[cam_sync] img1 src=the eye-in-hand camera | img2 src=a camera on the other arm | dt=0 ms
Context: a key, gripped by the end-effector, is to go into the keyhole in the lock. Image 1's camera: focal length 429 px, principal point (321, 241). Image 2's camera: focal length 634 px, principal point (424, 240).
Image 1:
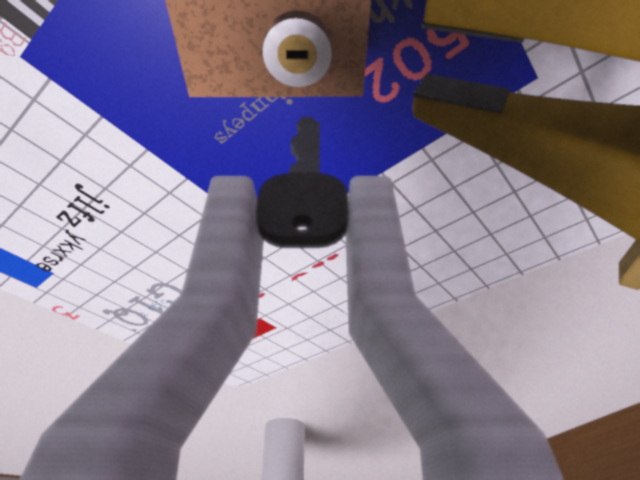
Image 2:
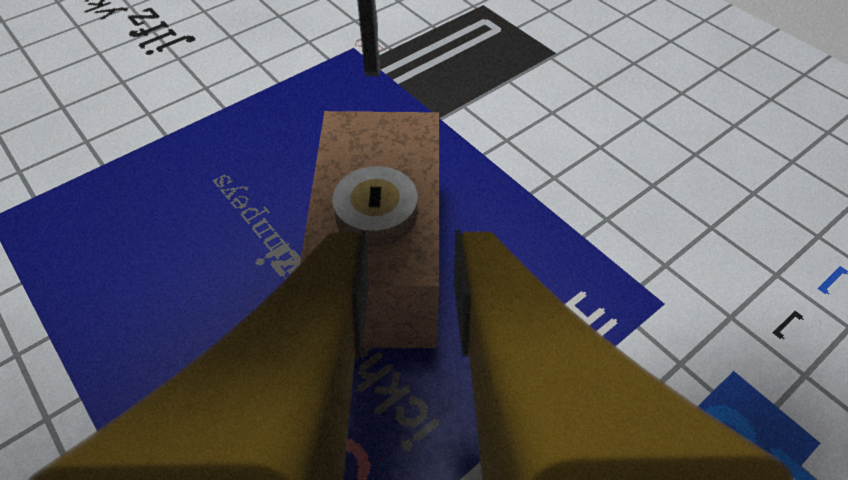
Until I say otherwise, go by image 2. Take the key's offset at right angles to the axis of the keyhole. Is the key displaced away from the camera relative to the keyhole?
No
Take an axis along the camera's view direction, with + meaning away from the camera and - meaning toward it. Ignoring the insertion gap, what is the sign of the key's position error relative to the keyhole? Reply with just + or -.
-
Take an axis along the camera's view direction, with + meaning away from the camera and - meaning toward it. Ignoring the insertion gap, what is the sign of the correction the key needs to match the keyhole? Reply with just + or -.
+
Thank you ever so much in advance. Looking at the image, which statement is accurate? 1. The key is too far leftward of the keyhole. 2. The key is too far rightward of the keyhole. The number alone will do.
2
